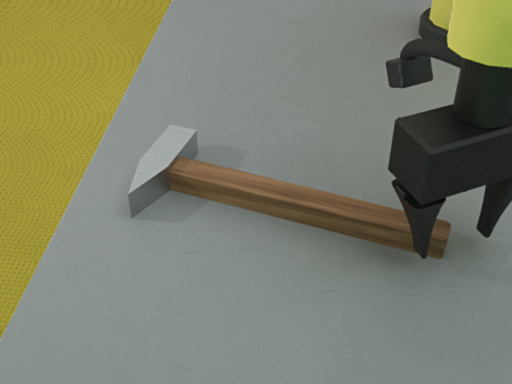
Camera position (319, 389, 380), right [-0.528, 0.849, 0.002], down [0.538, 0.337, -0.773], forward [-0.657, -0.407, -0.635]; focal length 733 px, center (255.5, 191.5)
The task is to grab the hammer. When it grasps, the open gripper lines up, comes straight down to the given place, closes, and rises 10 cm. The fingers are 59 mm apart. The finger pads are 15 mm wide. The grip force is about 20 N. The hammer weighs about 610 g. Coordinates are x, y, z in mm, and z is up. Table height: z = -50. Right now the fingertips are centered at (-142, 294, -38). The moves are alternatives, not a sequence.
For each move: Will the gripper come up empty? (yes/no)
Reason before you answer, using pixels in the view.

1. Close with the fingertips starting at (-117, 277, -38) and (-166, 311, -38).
Open fingertips: (421, 253) and (480, 233)
Their height above the table: 12 mm
Way in: clear.
The fingers overlap it by 9 mm from their tips.
They only catch its edge, so the first finger pushes it aside.
Answer: yes

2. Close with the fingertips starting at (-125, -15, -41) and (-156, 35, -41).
Open fingertips: (145, 141) and (205, 141)
Their height above the table: 9 mm
Way in: clear.
The fingers overlap it by 19 mm from their tips.
They meet a corner or a slope.
That's too steep for friction to hold.
Answer: yes

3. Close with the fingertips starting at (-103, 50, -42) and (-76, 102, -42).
Open fingertips: (186, 175) and (215, 210)
Their height above the table: 8 mm
Way in: a finger hits the hammer at (189, 160).
Answer: yes

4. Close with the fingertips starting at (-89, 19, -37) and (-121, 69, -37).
Open fingertips: (149, 167) and (212, 167)
Their height above the table: 13 mm
Way in: a finger hits the hammer at (144, 158).
Answer: yes

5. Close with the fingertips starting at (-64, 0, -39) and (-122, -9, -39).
Open fingertips: (116, 176) and (148, 142)
Their height above the table: 11 mm
Way in: clear.
Between the pads: nothing. They close 11 mm to the side of it.
Answer: yes
